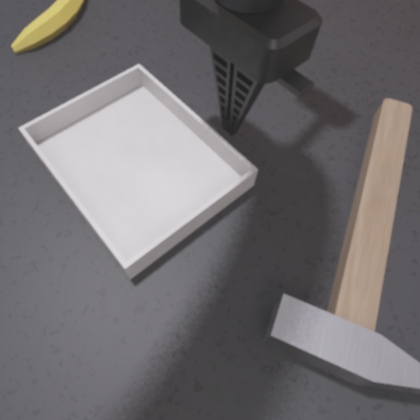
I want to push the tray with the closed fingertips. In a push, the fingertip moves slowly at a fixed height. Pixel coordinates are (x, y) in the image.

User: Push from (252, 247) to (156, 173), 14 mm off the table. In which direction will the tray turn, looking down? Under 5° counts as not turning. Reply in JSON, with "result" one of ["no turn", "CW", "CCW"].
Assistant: {"result": "no turn"}
